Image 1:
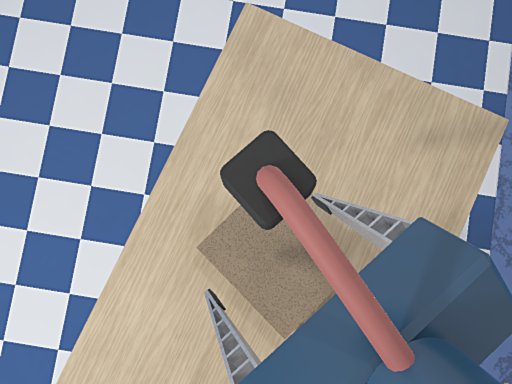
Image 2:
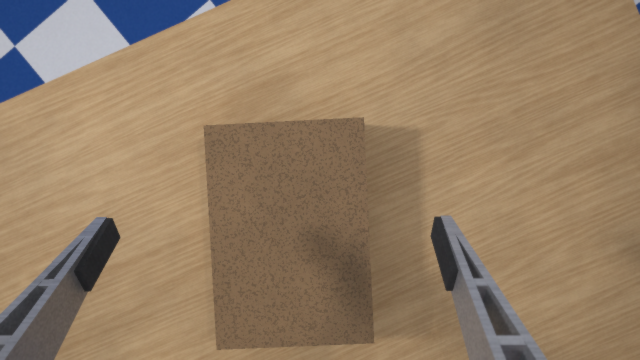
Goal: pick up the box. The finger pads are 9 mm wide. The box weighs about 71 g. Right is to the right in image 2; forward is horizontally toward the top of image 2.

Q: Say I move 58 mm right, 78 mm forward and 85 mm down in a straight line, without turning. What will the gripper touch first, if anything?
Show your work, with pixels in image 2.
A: Path of the gripper's tip: (273, 226) to (404, 56)
Height above the table: 98 mm to 13 mm
Nothing is in the way.
Answer: Nothing
